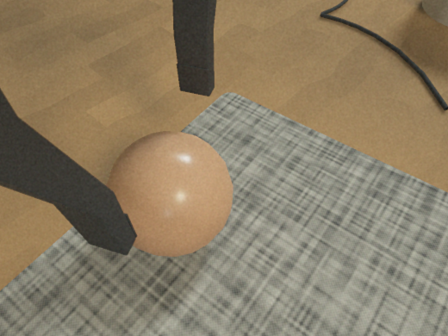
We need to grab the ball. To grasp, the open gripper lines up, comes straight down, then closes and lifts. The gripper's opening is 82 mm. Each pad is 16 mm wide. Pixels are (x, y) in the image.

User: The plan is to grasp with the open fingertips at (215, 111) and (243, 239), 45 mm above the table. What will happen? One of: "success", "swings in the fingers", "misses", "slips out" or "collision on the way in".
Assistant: slips out
